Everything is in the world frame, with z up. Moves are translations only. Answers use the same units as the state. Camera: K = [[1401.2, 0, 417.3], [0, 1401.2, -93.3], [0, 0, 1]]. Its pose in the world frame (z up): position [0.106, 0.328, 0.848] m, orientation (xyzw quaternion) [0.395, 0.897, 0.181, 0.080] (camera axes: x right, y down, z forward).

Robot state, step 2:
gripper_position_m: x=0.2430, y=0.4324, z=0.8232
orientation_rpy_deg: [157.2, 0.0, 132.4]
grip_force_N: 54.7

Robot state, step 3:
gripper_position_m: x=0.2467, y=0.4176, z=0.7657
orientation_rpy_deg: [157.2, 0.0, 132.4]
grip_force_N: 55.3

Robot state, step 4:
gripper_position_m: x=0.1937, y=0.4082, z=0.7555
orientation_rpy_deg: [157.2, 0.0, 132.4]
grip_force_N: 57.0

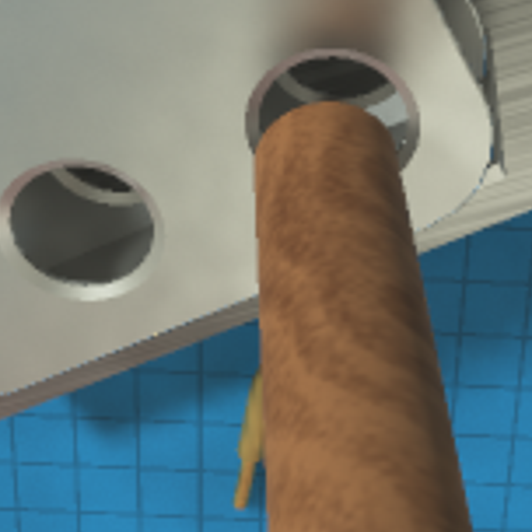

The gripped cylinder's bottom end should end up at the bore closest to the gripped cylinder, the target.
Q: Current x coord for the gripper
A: 0.1937 m
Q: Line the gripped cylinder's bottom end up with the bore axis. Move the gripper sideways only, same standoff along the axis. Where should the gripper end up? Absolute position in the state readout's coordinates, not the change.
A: x=0.1935, y=0.4086, z=0.7555
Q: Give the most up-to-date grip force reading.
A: 57.0 N
